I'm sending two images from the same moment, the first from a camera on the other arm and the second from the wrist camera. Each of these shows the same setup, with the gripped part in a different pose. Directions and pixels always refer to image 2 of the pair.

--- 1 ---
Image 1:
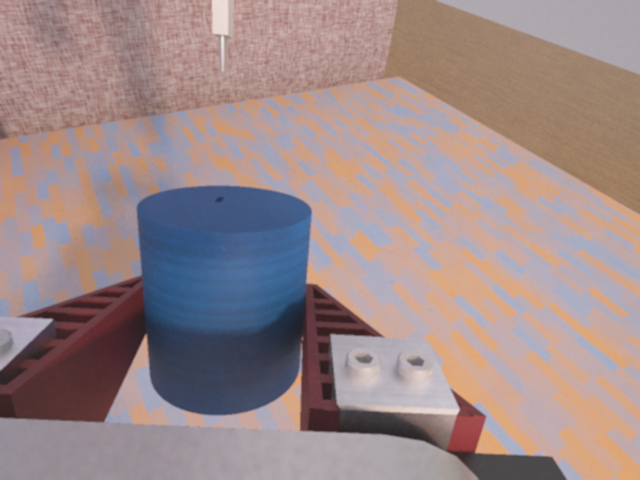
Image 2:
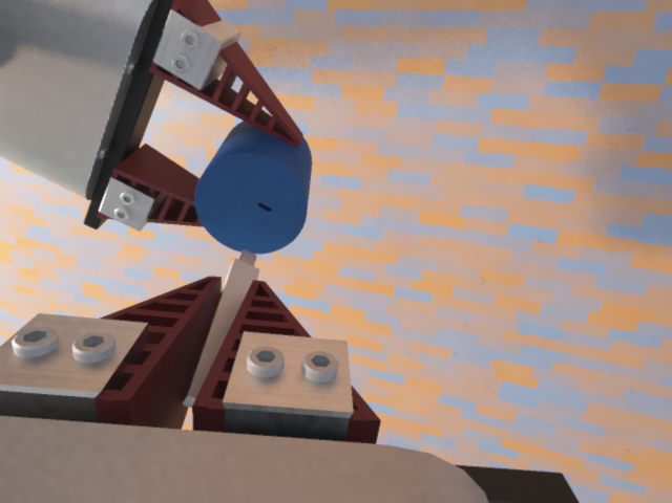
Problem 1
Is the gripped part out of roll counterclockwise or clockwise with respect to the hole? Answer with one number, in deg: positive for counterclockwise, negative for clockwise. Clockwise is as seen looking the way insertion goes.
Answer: 1
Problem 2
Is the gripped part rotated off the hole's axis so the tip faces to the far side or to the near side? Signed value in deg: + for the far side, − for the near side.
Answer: 0
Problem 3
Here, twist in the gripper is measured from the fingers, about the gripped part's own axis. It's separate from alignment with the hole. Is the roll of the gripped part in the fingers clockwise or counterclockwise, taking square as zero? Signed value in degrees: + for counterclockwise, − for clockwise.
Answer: -24

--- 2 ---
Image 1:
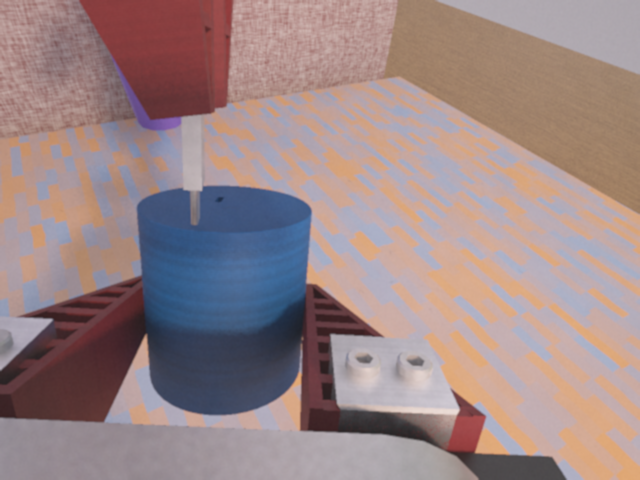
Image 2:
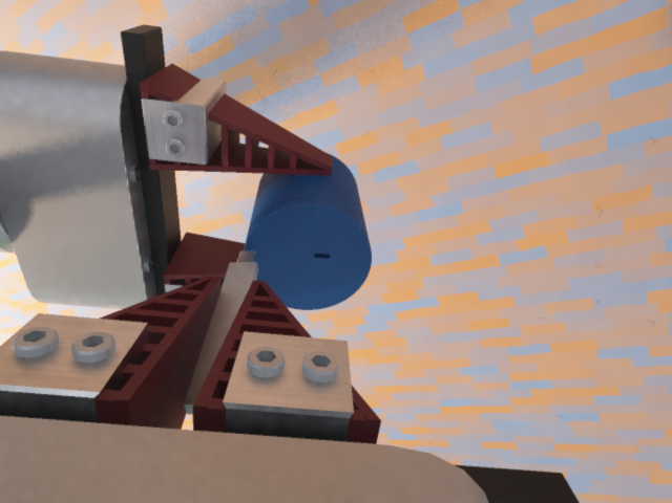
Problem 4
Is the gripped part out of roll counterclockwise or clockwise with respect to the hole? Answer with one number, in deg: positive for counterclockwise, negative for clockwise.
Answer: 9
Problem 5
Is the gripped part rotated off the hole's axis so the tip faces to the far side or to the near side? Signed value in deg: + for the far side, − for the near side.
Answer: -1
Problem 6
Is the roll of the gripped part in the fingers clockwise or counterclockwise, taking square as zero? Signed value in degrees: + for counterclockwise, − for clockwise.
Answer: 9

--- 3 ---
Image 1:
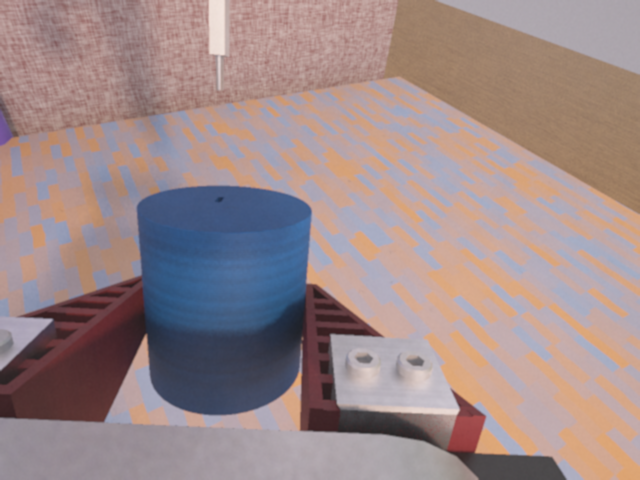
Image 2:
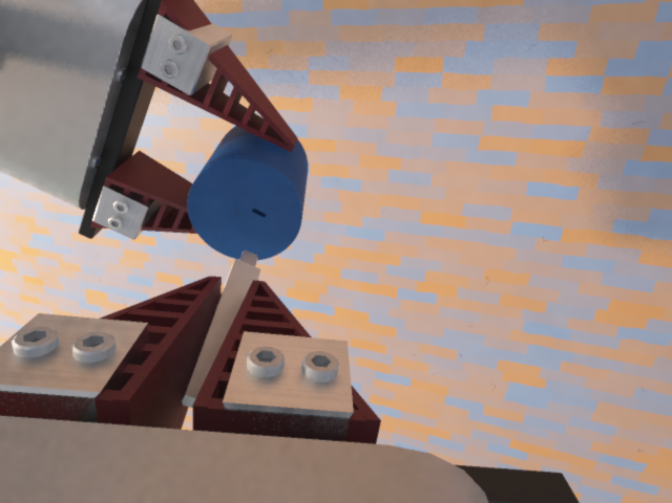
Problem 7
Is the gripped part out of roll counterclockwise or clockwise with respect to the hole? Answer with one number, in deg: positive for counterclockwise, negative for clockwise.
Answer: 3
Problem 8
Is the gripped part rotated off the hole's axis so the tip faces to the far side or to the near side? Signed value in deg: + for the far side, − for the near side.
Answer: 0
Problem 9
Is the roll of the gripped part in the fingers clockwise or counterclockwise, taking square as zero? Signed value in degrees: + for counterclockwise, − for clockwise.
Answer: -21

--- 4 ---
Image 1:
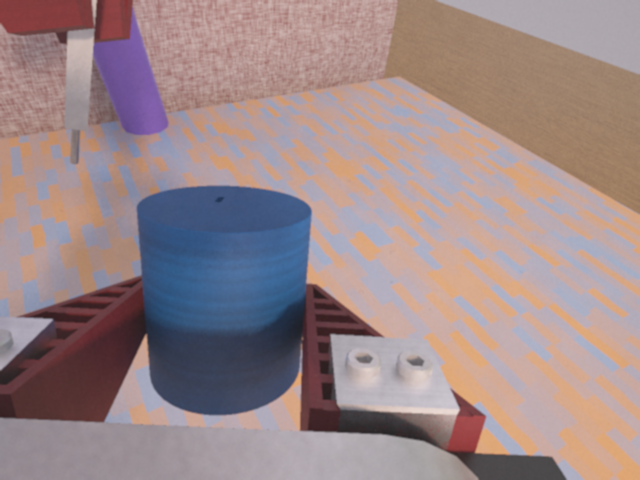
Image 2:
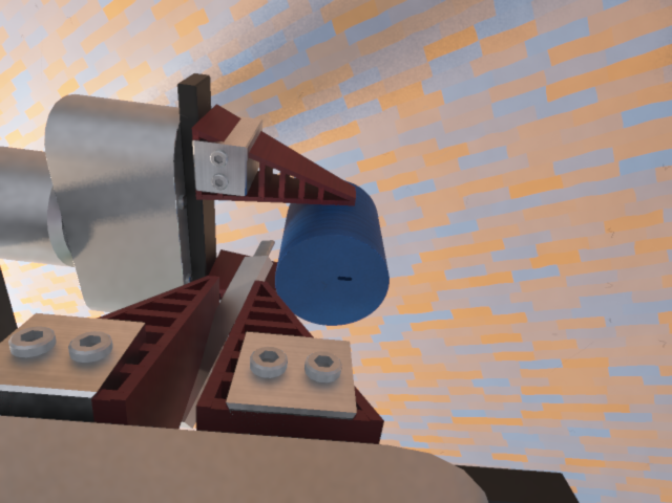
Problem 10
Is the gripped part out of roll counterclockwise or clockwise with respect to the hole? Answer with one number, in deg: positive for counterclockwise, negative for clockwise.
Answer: 25
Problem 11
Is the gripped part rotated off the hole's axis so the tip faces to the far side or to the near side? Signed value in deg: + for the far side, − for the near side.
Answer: -17
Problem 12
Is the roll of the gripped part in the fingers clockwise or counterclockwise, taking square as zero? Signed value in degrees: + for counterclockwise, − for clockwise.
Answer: 27

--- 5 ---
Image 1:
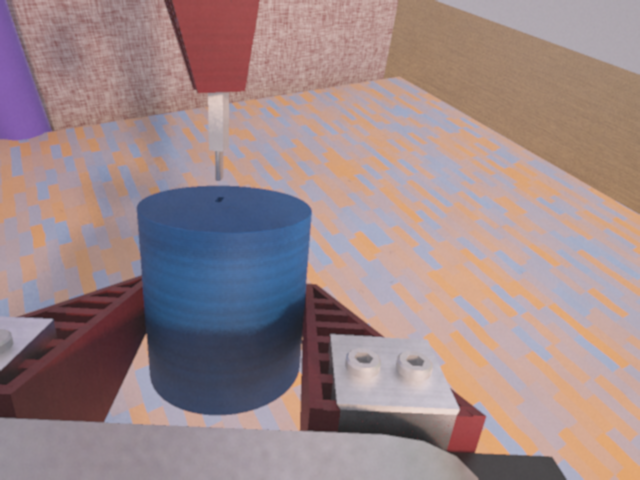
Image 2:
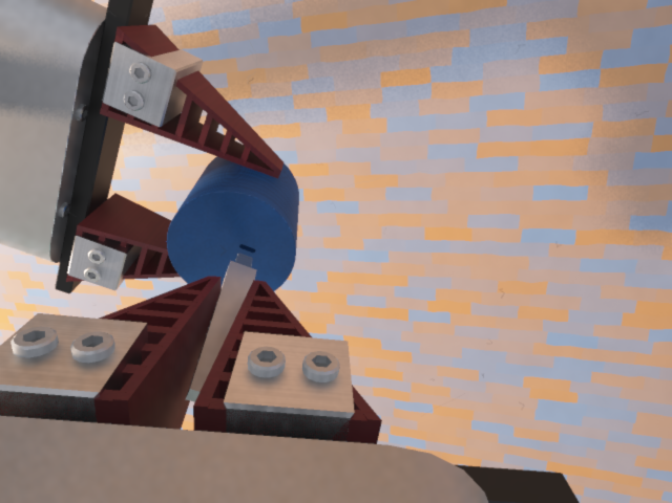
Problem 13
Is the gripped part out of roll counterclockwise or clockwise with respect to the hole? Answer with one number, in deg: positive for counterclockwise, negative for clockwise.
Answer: 0
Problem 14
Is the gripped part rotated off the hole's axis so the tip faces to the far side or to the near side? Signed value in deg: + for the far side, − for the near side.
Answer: 0
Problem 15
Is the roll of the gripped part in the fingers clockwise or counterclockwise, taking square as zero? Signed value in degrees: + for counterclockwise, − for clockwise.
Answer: -19
